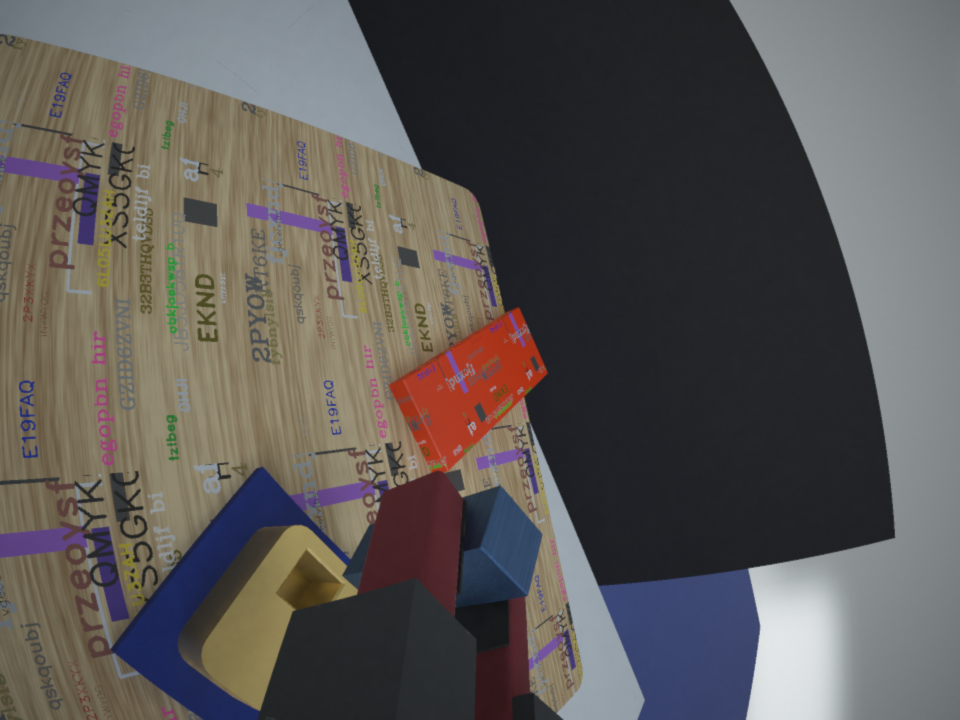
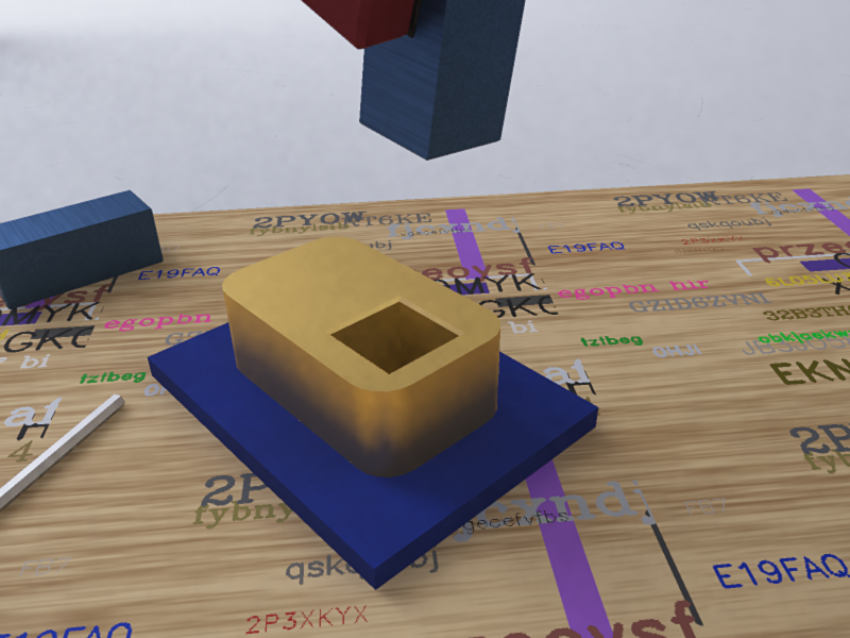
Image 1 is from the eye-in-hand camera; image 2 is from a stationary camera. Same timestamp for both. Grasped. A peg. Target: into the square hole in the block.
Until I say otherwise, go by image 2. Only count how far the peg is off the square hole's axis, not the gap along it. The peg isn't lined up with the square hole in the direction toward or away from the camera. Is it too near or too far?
Too far

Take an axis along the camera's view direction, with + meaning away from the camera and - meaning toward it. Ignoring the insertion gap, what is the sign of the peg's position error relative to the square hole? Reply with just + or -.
+

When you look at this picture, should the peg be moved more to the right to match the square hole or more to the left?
left

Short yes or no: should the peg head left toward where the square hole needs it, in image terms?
Yes

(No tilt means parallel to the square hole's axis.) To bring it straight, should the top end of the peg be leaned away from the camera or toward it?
Lean it 3 degrees away from the camera.

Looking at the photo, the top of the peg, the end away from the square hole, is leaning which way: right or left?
right

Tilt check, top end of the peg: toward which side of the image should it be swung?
Left

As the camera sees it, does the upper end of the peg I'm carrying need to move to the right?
No
